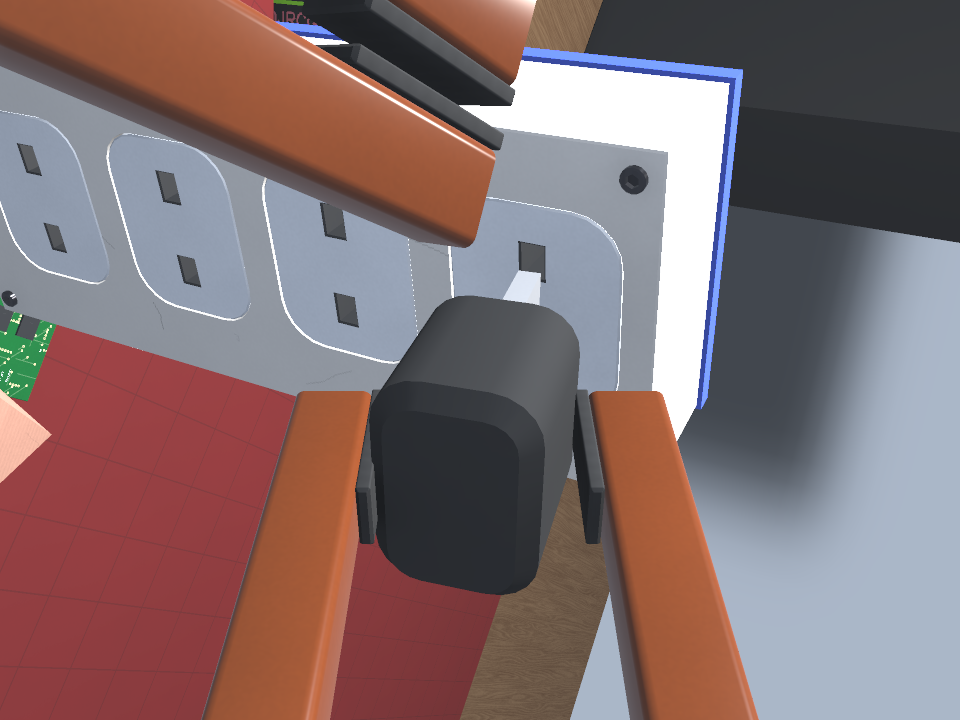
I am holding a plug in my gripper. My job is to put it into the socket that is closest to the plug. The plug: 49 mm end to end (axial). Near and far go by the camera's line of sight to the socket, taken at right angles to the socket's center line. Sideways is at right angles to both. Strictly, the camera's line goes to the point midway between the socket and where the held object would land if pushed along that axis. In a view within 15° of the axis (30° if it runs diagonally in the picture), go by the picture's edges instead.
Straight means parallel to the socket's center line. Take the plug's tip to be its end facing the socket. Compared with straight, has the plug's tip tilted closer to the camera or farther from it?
Farther from the camera.
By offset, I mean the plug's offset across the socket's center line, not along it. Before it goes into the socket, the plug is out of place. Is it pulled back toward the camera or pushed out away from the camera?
Pulled back
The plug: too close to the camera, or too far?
Too close
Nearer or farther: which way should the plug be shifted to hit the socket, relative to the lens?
Farther
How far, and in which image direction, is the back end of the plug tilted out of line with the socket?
7.8° to the right
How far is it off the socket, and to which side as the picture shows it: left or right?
3 mm to the right
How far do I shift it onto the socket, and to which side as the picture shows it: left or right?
3 mm to the left
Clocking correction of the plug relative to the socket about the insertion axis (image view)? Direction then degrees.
CCW 1.9 deg
